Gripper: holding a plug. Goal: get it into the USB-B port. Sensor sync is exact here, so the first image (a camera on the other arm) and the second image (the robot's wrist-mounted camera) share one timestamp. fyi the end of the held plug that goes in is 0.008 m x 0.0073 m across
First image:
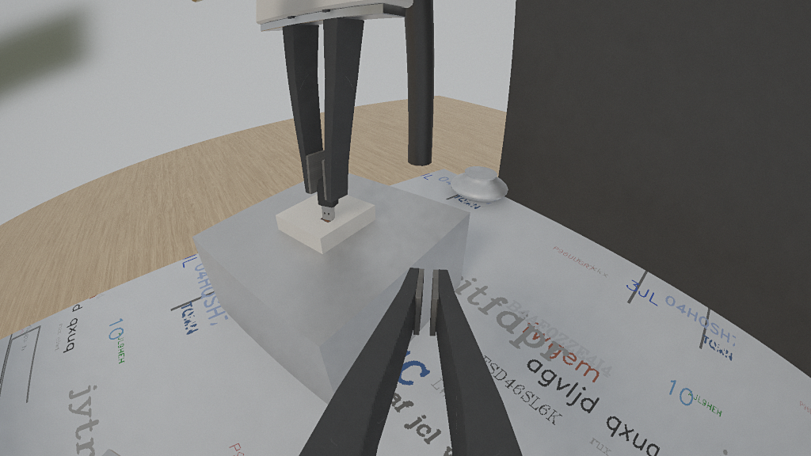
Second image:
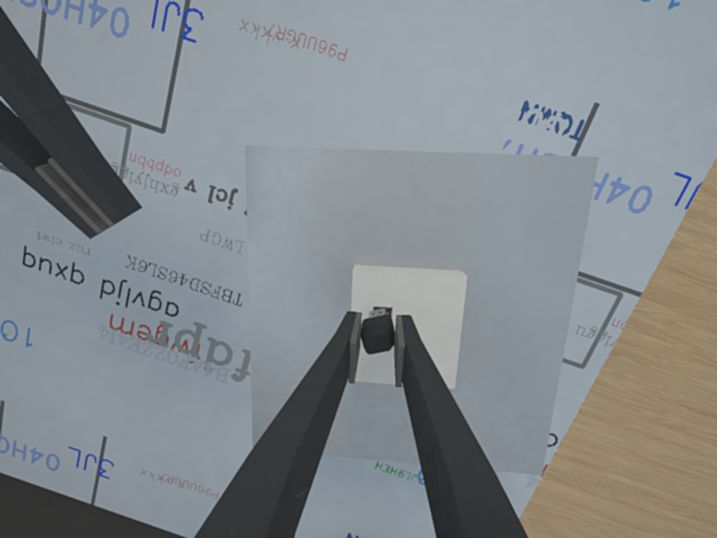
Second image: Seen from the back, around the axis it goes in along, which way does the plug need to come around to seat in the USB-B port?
Clockwise
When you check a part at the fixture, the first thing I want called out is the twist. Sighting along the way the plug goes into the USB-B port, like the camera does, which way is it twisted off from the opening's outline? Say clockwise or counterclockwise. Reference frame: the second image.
counterclockwise
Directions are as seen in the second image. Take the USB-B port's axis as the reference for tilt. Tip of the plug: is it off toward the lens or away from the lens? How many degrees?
Toward the lens, 2°
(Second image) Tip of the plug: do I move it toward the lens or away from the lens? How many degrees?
Away from the lens, 2°
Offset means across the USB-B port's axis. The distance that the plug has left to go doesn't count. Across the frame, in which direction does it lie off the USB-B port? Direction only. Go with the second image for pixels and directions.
left
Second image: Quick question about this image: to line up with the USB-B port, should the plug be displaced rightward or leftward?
It should be displaced rightward.
